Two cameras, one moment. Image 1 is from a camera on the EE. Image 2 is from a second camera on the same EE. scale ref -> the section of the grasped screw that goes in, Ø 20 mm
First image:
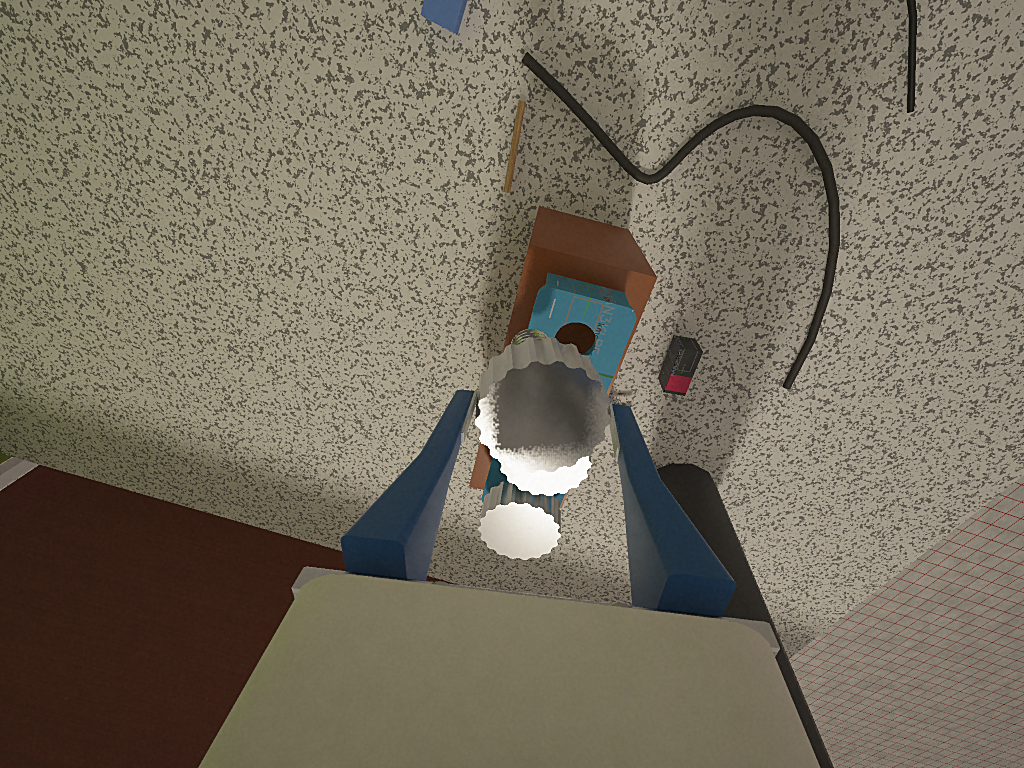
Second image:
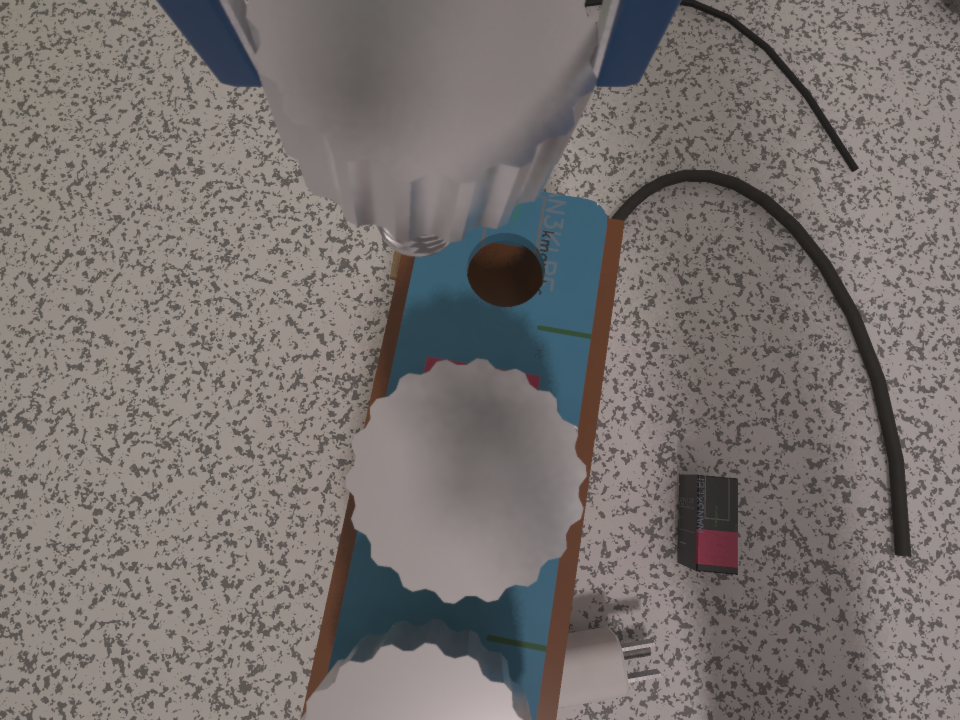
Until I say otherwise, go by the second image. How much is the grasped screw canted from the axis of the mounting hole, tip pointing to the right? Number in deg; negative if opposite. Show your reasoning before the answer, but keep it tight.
Tip at (417, 220)
50 mm back along its center line: (427, 74)
If it were straight, that would be at (382, 77)
The difference has a component of 44.8 px to the right
At about 6.56 px/mm, that's 44.8 / 6.56 = 6.8 mm
Its rear end leans asin(6.8 / 50) = 8° that way, so its tip points to the left
Answer: -8
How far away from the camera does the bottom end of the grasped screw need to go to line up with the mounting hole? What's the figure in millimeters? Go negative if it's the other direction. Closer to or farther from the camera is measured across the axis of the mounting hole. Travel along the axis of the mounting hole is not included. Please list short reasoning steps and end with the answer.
The second image: tip at (417, 220), mounting hole at (505, 269)
The first image: tip at (530, 347), mounting hole at (574, 341)
Let g be the gap along the axis, d the offset away from the second image's camera, and s the offset to the right in the second image
s ≈ -21.4 mm
In the second image it looks 9.0 mm out along the axis: 0.35 g + 0.92 d + 0.18 s = 9.0
In the first image it looks 1.2 mm out along the axis: 0.43 g - 0.9 d + 0.1 s = 1.2
Solving: g = 20.6 mm, d = 6.1 mm
Answer: -6.1
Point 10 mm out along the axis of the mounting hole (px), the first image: (575, 350)
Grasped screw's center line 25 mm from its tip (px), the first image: (535, 373)
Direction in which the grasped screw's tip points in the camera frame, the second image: [-0.14, 0.21, 0.97]
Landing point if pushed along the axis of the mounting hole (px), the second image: (425, 253)
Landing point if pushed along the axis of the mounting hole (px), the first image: (533, 329)
